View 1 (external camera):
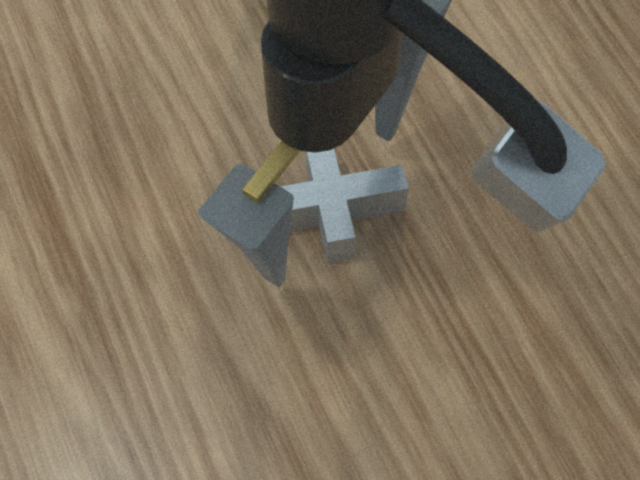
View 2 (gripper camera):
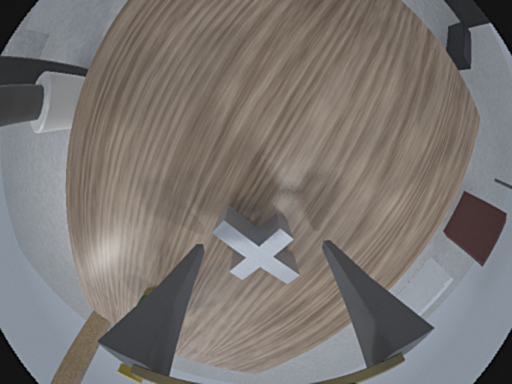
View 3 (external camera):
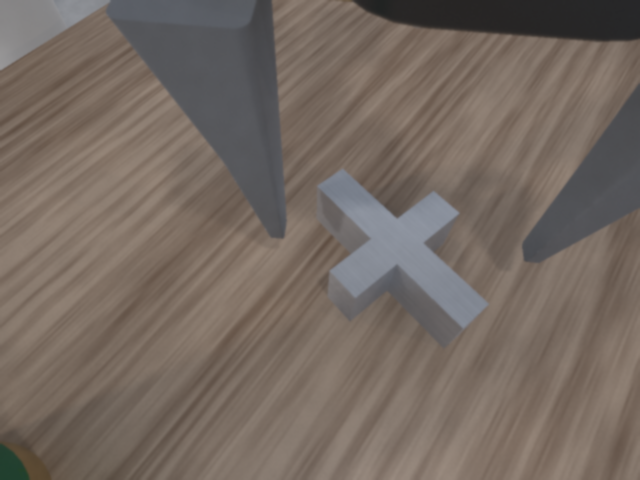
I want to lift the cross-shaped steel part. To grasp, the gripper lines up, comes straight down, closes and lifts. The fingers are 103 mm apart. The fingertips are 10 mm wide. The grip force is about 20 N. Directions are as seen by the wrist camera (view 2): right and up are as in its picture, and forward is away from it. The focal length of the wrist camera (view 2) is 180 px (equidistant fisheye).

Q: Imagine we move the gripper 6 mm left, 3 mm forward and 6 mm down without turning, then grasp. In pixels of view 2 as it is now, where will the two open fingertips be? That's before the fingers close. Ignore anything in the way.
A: [198, 252] and [314, 249]

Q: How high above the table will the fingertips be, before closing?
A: 20 mm

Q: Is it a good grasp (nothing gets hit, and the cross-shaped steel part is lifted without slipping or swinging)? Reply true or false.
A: true
